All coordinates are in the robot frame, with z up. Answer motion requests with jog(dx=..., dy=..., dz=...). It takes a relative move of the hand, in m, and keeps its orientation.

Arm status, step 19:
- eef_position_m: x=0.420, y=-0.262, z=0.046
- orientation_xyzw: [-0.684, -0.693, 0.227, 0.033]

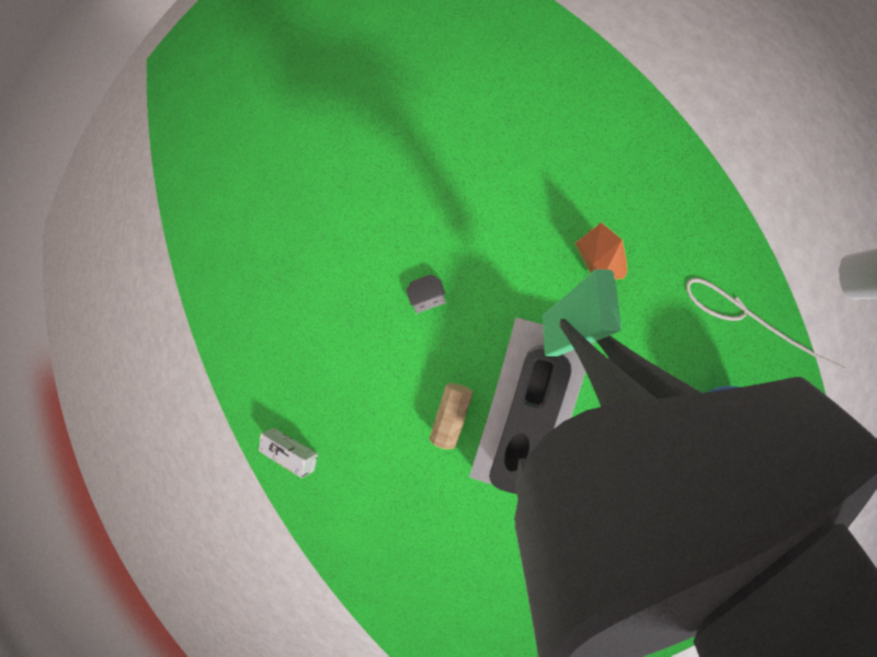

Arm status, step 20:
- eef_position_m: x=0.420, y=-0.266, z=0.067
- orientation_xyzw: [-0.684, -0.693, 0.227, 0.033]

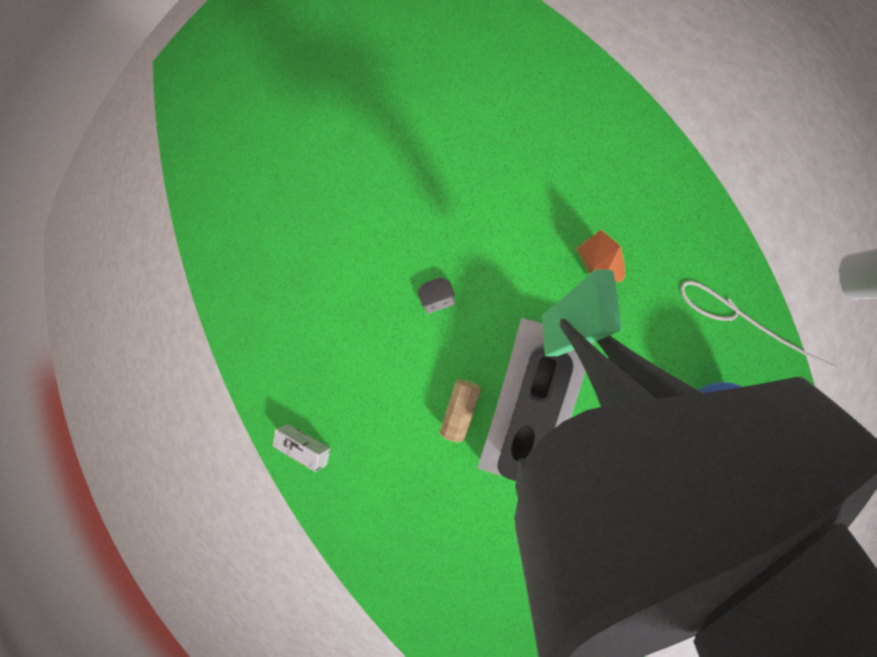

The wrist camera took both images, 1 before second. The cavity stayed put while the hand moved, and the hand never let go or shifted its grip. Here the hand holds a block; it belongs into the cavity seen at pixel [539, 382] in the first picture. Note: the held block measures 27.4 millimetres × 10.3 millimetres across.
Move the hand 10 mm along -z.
jog(dx=0.000, dy=0.000, dz=-0.010)
